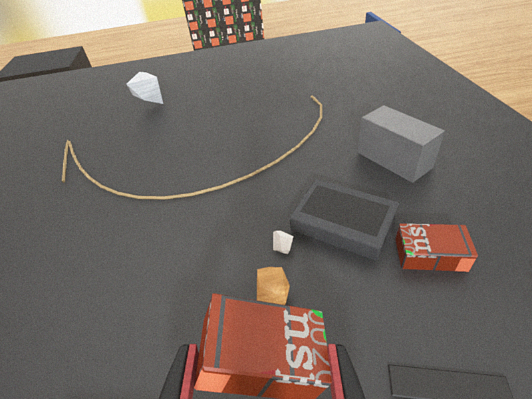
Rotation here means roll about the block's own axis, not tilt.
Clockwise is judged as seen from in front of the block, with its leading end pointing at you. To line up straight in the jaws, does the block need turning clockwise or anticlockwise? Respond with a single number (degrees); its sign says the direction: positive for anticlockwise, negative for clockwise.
-17
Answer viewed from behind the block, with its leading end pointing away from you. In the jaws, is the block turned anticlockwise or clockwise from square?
Clockwise
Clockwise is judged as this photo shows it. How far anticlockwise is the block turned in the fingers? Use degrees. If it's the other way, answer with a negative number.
-17
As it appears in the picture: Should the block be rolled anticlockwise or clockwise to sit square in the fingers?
Anticlockwise
